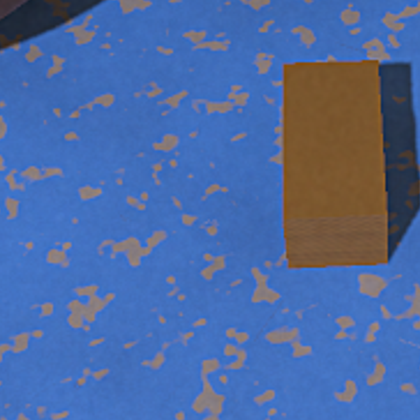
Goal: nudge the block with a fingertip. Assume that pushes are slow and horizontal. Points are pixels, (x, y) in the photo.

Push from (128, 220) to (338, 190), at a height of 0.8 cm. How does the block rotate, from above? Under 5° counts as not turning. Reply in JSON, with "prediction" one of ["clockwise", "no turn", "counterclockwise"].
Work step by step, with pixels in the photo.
In the photo, it goes mostly right.
The center of mass is at (334, 161). Projected to the push's height, it's at (334, 166).
The push's line passes below the center of mass.
Pushing right, below the center of mass, turns it counterclockwise.
Answer: {"prediction": "counterclockwise"}
